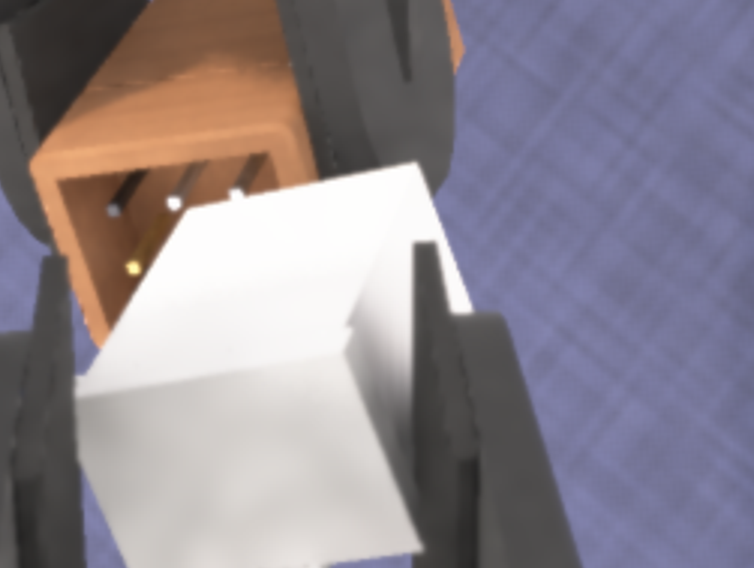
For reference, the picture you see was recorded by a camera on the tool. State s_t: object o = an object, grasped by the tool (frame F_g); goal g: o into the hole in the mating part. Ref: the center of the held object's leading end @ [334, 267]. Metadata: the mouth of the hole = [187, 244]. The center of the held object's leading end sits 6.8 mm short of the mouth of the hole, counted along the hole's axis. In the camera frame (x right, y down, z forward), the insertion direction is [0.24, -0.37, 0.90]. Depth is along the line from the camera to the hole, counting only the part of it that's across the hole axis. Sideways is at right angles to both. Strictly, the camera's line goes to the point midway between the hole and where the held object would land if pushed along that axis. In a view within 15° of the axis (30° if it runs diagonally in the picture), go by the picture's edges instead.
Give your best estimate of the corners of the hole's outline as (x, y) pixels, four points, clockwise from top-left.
[55, 179], [269, 151], [320, 309], [109, 331]
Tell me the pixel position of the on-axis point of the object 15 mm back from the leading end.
[258, 428]
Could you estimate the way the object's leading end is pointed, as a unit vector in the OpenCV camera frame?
[0.24, -0.35, 0.90]
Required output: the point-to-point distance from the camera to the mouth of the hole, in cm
13.4 cm
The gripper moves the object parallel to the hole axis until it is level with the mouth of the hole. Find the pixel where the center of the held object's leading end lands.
[363, 204]
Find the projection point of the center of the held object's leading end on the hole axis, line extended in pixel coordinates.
[150, 306]
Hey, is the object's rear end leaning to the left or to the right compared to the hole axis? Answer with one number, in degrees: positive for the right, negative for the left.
-1
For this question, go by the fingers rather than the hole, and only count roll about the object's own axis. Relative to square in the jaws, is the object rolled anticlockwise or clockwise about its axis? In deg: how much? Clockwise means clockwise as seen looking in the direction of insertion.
anticlockwise, 20°
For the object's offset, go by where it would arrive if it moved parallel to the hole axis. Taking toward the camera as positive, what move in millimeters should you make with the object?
-9 mm
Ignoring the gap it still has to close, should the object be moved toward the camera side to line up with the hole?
No
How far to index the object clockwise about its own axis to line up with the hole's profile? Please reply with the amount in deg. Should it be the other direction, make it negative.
5
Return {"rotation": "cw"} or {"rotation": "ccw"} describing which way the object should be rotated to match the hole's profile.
{"rotation": "cw"}
